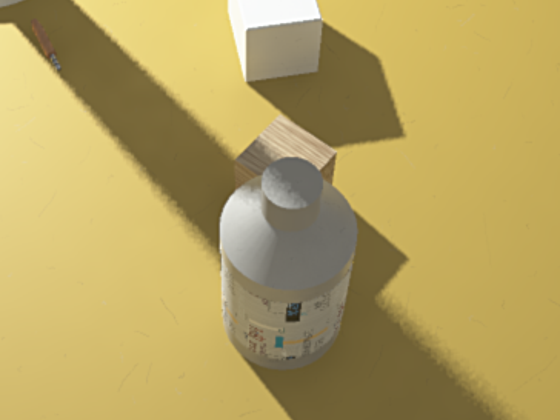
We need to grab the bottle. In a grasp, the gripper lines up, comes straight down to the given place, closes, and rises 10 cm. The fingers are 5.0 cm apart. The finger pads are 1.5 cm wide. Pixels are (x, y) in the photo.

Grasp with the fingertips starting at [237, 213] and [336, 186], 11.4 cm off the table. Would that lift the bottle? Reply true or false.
true
